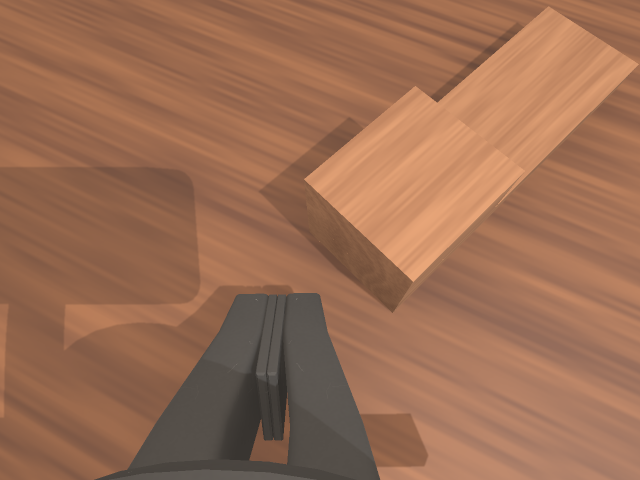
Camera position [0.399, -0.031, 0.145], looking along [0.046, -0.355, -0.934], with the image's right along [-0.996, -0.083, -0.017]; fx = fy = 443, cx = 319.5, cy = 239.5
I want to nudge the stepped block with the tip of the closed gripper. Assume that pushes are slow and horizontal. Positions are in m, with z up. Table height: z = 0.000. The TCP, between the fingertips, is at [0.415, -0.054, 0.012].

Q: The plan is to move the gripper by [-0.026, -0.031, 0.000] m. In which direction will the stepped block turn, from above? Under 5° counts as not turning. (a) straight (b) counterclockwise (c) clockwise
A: a

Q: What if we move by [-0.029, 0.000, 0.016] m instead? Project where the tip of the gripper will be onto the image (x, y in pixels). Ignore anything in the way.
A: [382, 323]
